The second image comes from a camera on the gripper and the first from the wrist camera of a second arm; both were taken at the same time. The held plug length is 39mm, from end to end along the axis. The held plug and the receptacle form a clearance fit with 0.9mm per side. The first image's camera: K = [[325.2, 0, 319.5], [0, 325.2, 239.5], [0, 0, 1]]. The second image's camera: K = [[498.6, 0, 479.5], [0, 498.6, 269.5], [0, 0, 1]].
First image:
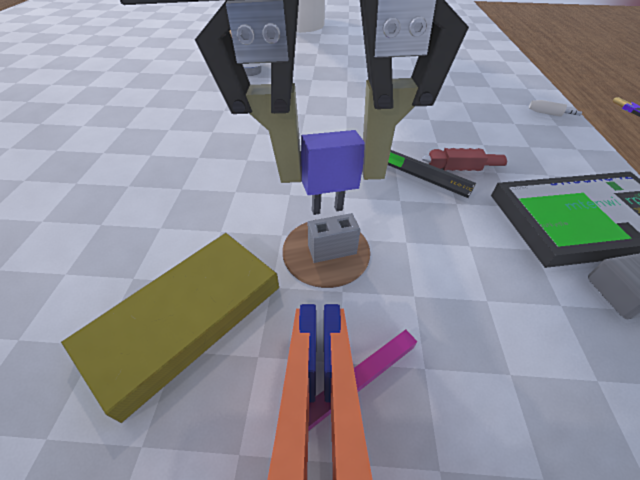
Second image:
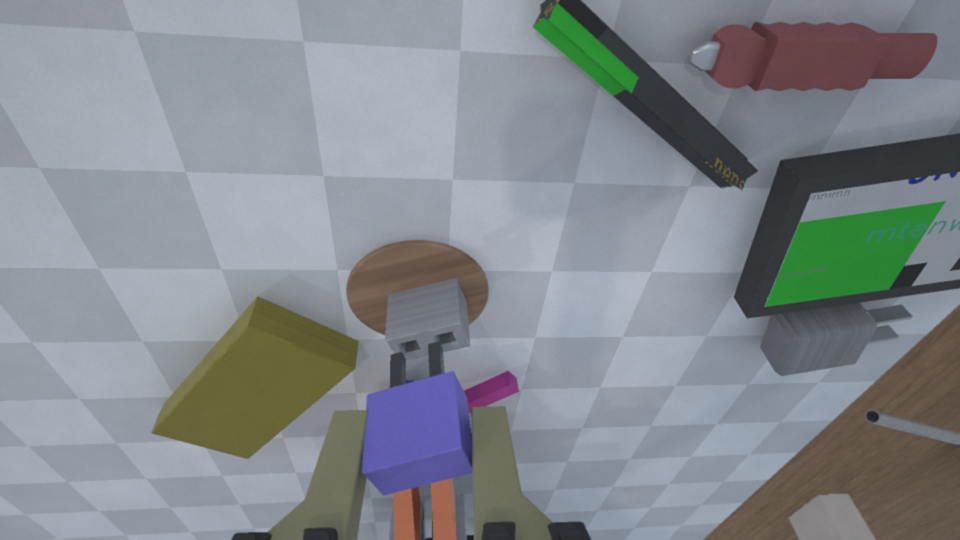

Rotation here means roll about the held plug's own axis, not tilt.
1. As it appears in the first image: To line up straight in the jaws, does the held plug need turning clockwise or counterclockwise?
Clockwise

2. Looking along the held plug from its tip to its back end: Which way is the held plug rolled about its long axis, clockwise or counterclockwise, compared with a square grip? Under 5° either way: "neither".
Clockwise

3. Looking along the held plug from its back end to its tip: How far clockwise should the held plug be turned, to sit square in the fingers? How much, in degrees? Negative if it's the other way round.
15.5

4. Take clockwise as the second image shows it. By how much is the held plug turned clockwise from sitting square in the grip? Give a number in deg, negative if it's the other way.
-15.5
